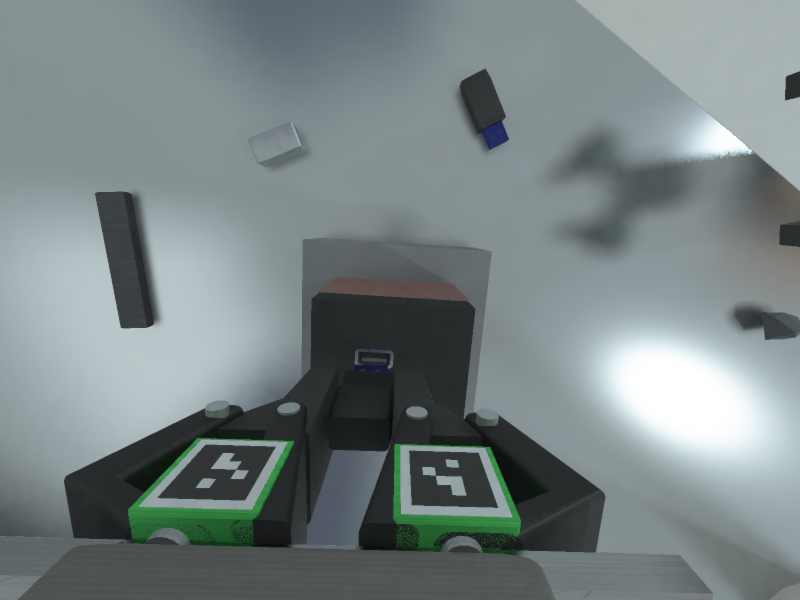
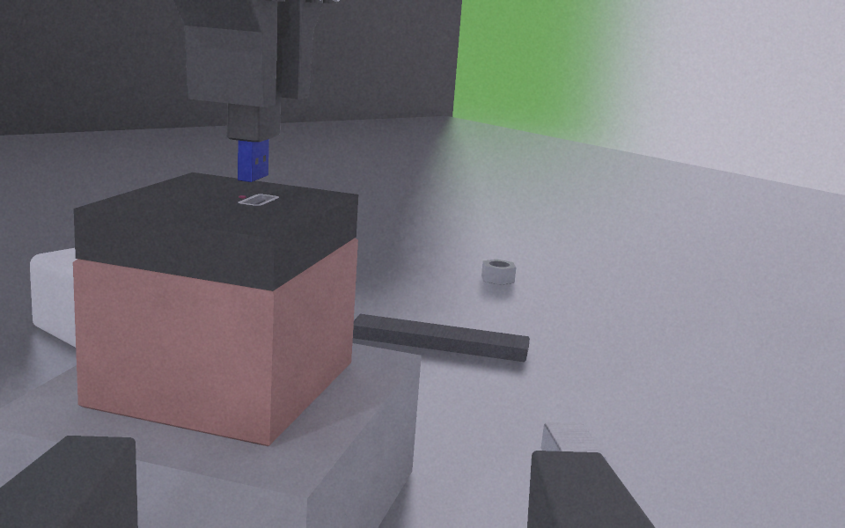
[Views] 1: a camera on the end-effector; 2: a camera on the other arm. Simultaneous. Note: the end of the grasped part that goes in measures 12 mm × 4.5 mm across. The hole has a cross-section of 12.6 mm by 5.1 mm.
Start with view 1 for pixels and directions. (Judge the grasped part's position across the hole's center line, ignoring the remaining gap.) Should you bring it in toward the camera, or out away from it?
In toward the camera
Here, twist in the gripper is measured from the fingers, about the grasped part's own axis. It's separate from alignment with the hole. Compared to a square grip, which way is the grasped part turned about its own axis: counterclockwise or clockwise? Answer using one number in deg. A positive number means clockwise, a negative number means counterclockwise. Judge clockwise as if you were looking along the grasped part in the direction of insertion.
0.0
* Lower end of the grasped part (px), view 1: (371, 370)
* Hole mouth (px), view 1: (374, 358)
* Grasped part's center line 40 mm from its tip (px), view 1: (359, 431)
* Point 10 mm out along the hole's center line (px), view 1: (372, 368)
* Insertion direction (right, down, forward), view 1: [0.00, -0.20, 0.98]
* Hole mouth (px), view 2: (259, 199)
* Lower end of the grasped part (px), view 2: (253, 178)
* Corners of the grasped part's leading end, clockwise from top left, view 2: (237, 180), (254, 174), (268, 175), (251, 182)
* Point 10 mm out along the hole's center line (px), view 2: (259, 166)
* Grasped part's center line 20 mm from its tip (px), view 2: (254, 109)
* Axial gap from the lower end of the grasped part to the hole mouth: 6 mm
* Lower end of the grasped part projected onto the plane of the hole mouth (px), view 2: (252, 198)
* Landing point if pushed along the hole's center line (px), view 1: (372, 363)
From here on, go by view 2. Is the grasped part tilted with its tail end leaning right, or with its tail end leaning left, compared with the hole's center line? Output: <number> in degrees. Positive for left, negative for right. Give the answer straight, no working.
0.0
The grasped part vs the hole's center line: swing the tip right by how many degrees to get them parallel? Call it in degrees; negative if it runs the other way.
0.0
